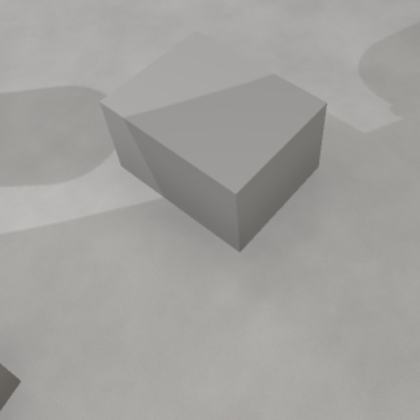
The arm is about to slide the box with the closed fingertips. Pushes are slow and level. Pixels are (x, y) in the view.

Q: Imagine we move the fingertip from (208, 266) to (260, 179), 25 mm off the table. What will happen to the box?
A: It slides, and turns counterclockwise by about 25° (seen from above).
